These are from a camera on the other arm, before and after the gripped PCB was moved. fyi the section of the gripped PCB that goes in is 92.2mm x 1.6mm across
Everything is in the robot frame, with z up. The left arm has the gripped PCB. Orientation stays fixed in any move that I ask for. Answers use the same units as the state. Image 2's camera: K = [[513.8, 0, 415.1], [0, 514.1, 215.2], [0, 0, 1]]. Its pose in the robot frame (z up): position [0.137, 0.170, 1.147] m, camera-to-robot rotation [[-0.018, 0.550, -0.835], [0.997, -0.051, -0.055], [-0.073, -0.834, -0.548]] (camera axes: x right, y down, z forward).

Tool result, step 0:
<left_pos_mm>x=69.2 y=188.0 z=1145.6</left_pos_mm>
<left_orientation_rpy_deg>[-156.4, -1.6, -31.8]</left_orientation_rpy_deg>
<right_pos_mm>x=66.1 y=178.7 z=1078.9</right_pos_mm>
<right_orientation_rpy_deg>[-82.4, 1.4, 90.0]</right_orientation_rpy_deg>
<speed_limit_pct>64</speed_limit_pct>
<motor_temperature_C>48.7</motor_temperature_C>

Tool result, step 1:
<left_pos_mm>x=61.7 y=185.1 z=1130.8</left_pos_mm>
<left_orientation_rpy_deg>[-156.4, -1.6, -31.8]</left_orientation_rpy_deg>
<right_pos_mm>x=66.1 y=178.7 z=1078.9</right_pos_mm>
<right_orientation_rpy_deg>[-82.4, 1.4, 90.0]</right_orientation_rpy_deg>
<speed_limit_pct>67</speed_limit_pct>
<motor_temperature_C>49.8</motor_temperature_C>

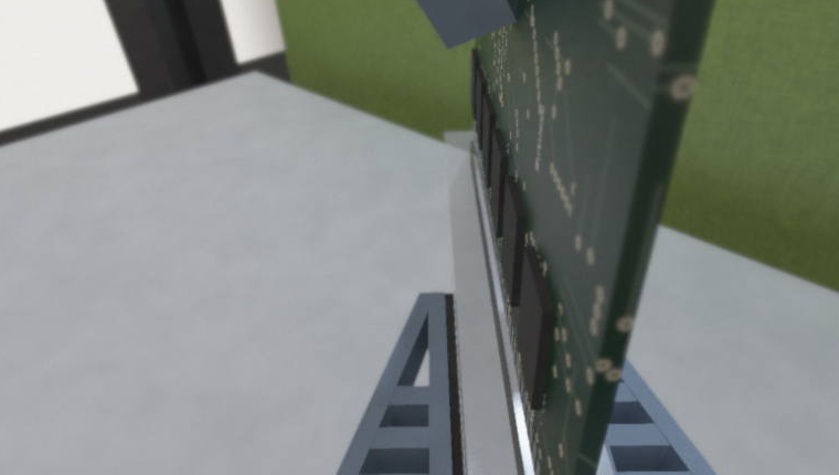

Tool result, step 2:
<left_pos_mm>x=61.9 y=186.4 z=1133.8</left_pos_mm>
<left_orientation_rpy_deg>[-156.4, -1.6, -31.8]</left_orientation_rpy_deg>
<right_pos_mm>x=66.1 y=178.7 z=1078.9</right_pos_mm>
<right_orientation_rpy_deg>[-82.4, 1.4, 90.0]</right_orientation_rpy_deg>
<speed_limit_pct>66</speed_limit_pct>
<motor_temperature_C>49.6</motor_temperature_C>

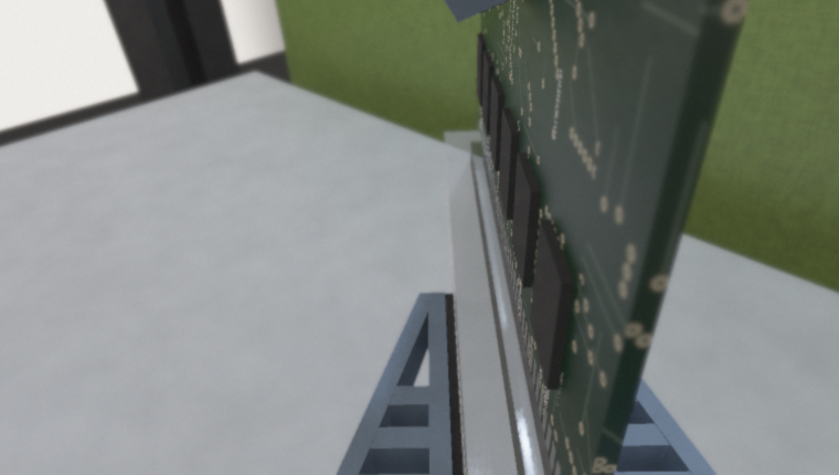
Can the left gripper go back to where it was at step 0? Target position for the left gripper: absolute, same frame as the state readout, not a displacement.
x=69.2 y=188.0 z=1145.6
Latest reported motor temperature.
49.6 C
